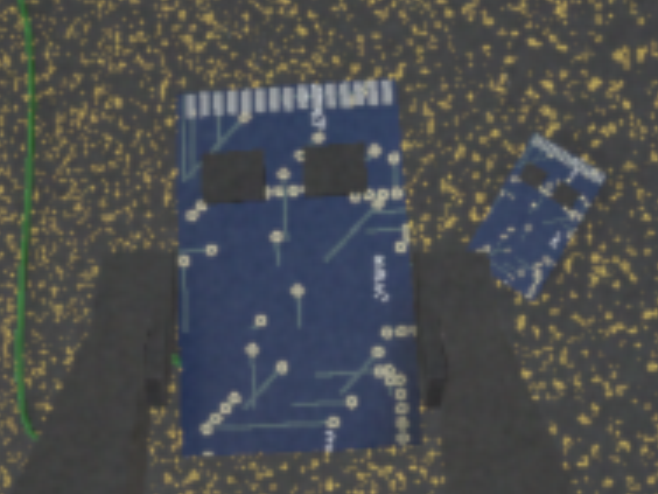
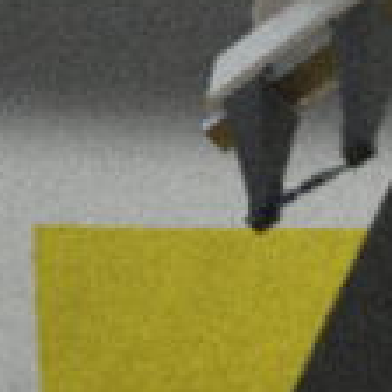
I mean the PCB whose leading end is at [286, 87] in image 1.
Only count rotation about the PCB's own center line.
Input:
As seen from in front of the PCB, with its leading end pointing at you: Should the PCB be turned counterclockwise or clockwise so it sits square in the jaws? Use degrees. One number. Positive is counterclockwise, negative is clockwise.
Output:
4
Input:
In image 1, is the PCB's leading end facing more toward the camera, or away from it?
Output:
Away
